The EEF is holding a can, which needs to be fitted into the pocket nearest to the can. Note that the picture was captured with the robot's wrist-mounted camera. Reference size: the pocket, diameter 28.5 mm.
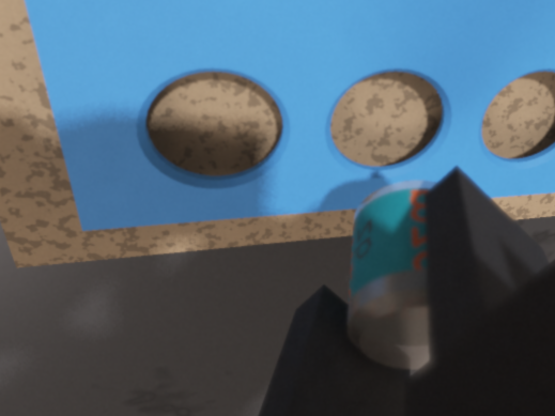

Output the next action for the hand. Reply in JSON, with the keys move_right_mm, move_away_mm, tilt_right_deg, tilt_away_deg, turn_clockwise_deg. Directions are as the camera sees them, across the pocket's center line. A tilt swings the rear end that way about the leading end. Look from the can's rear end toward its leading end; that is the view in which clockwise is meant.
{"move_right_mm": 2.4, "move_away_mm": -3.7, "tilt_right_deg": 15, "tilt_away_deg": -3, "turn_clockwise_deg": 0}
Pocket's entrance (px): (390, 126)
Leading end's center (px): (414, 214)
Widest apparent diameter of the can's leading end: 101 px
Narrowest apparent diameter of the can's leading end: 65 px
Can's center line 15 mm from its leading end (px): (418, 279)
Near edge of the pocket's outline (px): (371, 79)
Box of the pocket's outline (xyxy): [331, 74, 446, 173]
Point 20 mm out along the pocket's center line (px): (412, 177)
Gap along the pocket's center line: 26.8 mm
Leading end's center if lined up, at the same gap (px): (421, 198)
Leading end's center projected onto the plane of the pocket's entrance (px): (385, 141)
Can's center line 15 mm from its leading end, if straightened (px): (437, 270)
